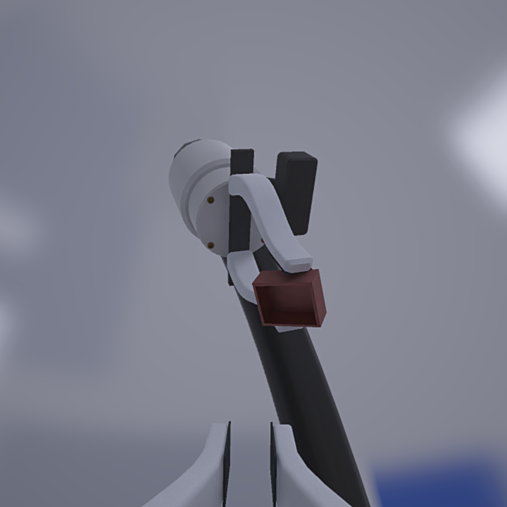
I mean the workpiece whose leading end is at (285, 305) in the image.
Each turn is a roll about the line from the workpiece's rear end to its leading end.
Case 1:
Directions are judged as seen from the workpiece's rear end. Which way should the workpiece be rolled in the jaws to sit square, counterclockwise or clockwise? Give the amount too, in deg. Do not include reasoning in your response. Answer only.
Counterclockwise, 17.0 deg
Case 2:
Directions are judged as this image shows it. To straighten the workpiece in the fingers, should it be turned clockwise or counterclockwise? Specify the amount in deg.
Clockwise, 17.0 deg
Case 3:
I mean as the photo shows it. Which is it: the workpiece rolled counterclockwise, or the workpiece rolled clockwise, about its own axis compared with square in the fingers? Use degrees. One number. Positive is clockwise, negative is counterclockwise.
-17.0
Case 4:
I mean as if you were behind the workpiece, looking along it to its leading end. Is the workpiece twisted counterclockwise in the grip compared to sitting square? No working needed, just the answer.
No
